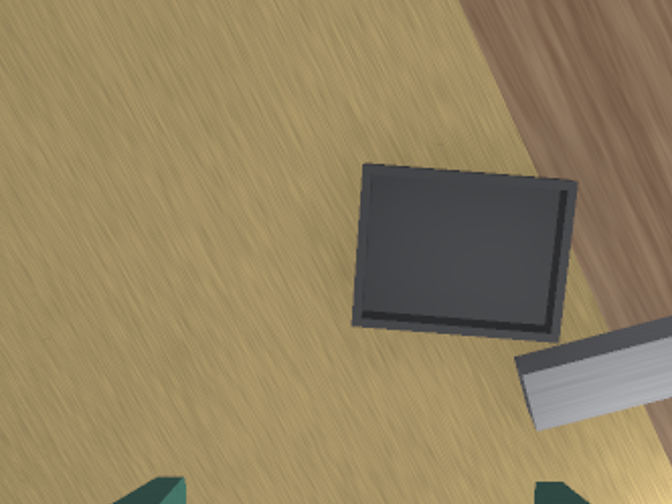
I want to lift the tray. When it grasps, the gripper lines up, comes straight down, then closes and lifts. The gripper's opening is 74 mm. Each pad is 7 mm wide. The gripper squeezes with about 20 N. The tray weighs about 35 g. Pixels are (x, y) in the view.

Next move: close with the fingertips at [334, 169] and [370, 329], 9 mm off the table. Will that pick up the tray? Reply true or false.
false
